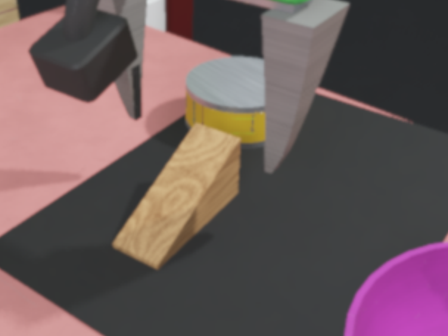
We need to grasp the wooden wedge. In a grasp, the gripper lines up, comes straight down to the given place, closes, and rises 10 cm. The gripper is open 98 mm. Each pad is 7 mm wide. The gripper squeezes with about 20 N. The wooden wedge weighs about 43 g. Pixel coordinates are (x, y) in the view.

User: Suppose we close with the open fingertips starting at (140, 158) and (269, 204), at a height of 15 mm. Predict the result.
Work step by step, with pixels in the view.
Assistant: Way in: clear.
The fingers overlap it by 23 mm from their tips.
Width at the pads: 33 mm
Once gripped, the pads press on it head-on.
Weight: about 43 g
Center of mass: (190, 190), 14 mm horizontally from the middle of where it's gripped
The pads can hold that.
Answer: It's held firmly, and lifts cleanly.
